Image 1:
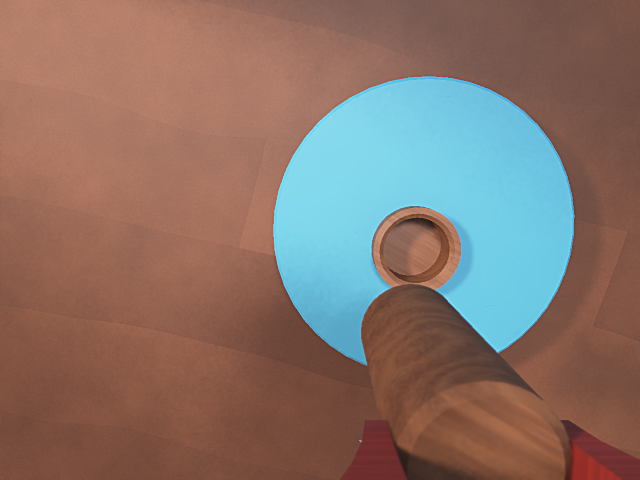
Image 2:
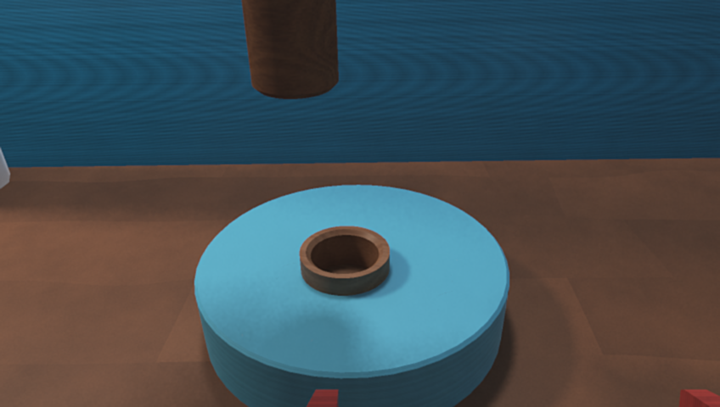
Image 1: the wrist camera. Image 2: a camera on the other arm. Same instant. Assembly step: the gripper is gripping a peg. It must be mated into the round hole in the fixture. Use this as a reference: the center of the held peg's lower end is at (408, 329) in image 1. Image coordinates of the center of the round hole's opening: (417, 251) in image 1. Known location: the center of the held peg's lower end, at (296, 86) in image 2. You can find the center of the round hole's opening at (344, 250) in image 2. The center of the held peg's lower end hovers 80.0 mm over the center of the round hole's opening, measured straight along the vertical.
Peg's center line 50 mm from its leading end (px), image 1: (448, 403)
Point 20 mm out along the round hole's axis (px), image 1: (426, 258)
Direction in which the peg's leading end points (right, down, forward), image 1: [0.00, -0.15, 0.99]
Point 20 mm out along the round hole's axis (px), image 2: (343, 211)
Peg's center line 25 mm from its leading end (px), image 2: (290, 11)
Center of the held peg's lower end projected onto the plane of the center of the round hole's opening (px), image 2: (310, 271)
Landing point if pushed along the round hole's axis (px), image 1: (379, 276)
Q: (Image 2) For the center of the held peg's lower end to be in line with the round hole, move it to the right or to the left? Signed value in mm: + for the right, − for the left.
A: 15.2
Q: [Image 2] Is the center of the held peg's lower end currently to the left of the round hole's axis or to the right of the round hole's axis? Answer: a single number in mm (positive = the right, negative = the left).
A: -15.2
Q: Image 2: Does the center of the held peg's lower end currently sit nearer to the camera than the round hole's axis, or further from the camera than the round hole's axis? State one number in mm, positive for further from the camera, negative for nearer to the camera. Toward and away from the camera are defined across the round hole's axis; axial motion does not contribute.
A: -14.0
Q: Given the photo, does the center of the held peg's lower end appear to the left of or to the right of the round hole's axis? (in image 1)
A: Left
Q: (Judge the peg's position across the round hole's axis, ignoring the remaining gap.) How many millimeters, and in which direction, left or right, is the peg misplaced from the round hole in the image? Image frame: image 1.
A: 17.1 mm, left
